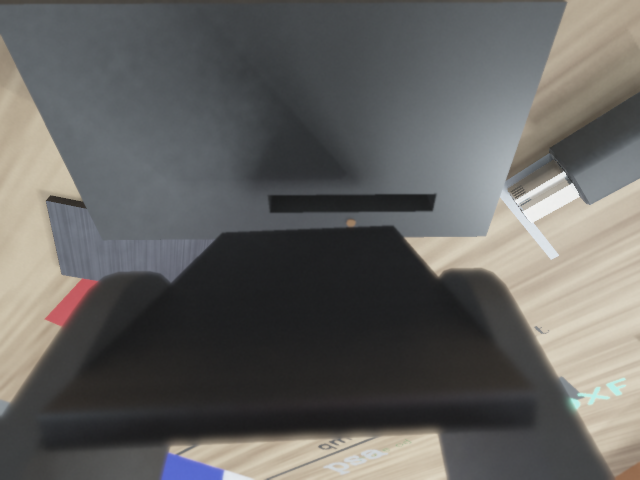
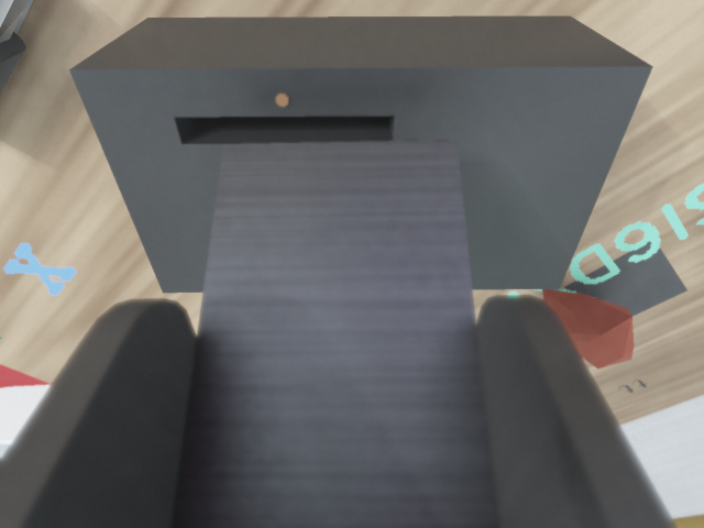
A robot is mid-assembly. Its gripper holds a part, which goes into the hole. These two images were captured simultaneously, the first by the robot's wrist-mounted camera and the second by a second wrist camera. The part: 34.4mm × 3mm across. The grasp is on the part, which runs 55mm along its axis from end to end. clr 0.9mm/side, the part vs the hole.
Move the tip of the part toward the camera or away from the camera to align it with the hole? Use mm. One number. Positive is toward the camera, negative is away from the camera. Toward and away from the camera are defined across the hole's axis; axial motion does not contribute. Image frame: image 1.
1.0
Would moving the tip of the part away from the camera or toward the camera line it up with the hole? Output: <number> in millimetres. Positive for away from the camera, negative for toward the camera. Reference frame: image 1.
-1.0
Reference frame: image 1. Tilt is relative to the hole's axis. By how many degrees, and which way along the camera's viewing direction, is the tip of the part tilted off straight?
26.9° away from the camera
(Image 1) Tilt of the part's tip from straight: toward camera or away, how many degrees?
Away, 26.9°
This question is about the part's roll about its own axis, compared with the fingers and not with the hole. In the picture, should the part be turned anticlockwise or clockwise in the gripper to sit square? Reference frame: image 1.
clockwise
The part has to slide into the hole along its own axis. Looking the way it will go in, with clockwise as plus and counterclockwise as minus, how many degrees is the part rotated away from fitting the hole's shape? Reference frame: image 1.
-1.6°
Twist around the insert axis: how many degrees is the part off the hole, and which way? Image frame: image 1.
1.6°, counterclockwise
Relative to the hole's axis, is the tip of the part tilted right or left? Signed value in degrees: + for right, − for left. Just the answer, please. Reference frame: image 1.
-1.4
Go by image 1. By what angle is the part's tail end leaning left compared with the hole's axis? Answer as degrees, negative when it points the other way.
-1.4
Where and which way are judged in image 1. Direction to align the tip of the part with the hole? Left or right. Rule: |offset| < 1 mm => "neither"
Right
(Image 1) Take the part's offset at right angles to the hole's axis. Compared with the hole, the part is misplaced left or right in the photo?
Left
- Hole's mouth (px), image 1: [351, 203]
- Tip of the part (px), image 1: [308, 235]
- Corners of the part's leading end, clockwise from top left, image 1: [222, 232], [393, 225], [393, 239], [224, 246]
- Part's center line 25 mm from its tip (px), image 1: [304, 277]
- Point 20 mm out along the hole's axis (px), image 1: [358, 269]
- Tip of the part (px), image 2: [340, 147]
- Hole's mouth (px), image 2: [286, 130]
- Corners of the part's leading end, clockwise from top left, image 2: [223, 143], [456, 138], [452, 151], [229, 155]
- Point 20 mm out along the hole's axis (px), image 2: [269, 194]
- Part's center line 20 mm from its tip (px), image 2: [337, 271]
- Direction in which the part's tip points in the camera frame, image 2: [0.00, -0.93, 0.38]
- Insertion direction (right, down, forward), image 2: [-0.01, -0.66, 0.75]
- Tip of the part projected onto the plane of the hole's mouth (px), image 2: [341, 122]
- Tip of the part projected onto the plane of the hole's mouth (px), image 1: [309, 208]
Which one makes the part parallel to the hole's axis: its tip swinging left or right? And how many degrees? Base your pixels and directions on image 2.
5.0 deg right
